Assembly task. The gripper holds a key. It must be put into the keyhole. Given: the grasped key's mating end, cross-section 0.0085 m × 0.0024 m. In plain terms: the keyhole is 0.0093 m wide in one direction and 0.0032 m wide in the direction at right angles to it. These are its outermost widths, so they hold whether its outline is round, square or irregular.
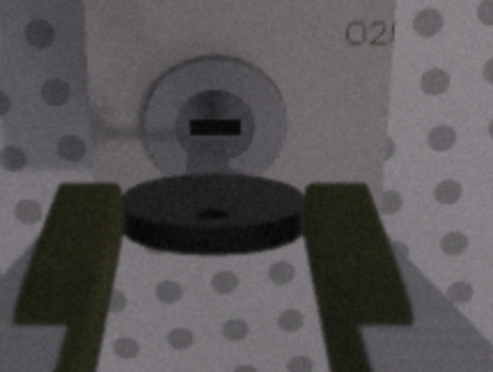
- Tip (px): (215, 145)
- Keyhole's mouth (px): (215, 127)
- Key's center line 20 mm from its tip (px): (214, 175)
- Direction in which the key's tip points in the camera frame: [0.01, -0.14, 0.99]
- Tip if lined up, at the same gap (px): (215, 144)
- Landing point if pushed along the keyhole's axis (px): (214, 127)
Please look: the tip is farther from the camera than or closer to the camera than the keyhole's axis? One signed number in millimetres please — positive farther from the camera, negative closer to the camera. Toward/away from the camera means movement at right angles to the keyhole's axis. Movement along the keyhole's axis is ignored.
0.1
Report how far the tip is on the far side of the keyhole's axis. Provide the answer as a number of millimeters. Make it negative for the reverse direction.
0.1
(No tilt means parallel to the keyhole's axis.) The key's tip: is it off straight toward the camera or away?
Away, by 11°.
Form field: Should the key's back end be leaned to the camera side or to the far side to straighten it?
The back end should be leaned 11° to the far side.
